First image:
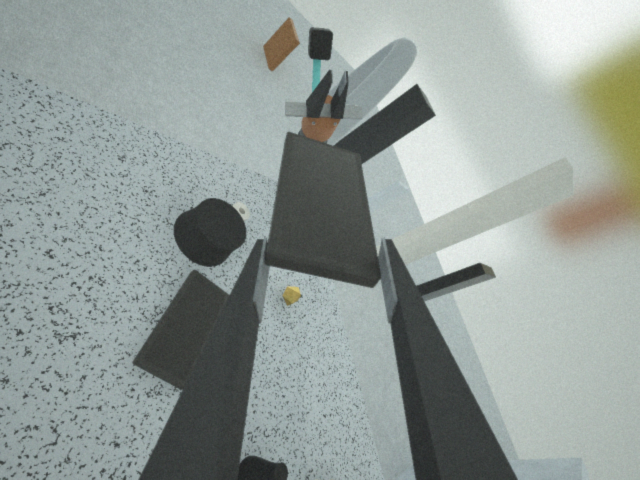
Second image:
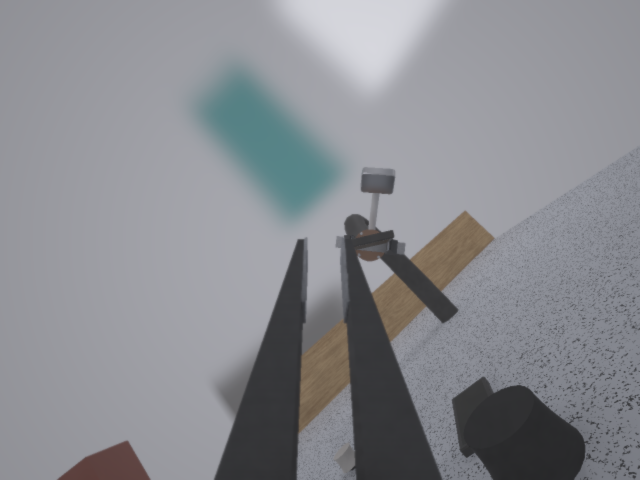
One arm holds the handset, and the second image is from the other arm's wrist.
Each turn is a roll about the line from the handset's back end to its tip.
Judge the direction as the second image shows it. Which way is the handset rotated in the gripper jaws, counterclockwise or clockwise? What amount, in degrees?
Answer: counterclockwise, 19 degrees
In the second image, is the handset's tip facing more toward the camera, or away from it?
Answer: toward
